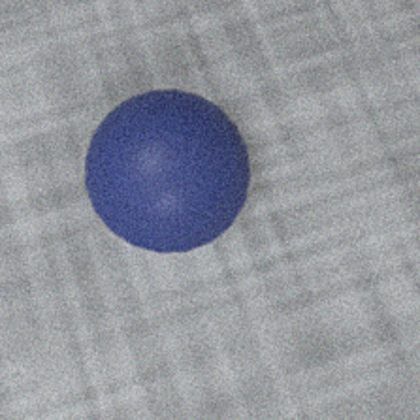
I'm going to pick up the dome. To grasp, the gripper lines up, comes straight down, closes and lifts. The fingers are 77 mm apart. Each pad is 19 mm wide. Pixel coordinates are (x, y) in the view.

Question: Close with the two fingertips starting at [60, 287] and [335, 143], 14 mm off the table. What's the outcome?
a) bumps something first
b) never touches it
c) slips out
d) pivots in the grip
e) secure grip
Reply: c
